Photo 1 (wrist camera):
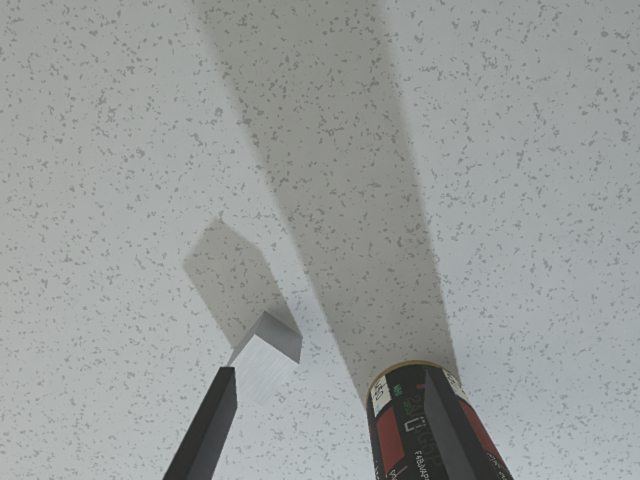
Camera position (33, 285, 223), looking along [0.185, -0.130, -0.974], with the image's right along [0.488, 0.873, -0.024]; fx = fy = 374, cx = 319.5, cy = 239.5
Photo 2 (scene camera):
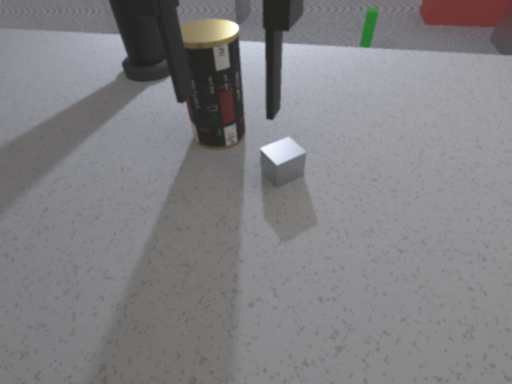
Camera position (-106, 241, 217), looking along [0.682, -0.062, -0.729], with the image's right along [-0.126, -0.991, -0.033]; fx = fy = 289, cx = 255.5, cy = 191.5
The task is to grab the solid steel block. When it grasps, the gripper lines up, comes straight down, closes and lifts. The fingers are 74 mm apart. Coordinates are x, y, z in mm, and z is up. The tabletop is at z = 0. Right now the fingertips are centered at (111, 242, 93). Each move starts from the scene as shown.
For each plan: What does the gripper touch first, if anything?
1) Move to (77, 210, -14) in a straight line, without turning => The table
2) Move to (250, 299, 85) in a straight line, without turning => The can
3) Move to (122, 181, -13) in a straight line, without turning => The table
